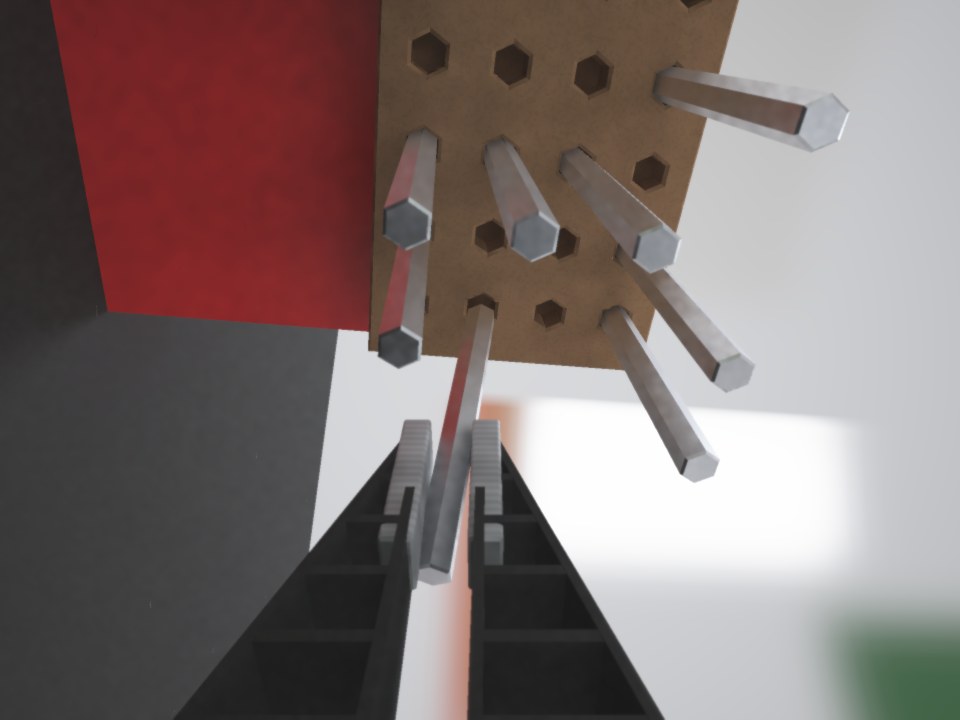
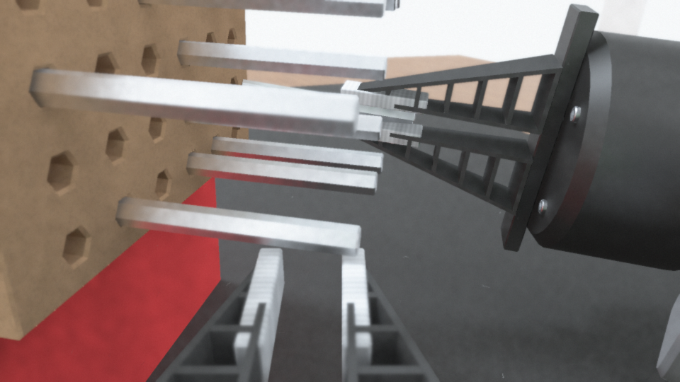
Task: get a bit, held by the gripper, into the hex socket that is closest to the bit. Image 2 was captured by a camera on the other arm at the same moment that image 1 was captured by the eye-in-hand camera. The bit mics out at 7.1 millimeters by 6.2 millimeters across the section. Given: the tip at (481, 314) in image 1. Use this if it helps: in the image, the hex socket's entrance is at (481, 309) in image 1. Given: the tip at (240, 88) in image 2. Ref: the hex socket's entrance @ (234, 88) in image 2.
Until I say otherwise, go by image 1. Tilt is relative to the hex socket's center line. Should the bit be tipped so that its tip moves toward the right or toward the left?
Its tip should move toward the left.
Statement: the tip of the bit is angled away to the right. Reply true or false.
true
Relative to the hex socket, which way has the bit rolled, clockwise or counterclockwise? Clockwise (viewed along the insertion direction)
Counterclockwise
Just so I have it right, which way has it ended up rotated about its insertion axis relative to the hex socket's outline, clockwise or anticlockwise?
Anticlockwise
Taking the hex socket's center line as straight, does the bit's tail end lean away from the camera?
Yes
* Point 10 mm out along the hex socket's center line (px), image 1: (483, 327)
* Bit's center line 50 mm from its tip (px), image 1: (447, 492)
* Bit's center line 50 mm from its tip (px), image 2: (373, 110)
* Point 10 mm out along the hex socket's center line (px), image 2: (260, 90)
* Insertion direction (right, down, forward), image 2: [-0.98, -0.11, 0.14]
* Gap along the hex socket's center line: 2.5 mm
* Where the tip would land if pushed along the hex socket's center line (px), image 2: (234, 88)
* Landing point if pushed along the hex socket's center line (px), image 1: (480, 310)
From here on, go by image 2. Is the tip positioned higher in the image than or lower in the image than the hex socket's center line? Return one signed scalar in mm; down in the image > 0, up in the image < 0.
0.0
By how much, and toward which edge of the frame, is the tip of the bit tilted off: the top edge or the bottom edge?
5° toward the top edge
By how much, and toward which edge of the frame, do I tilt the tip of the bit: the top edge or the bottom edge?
5° toward the bottom edge
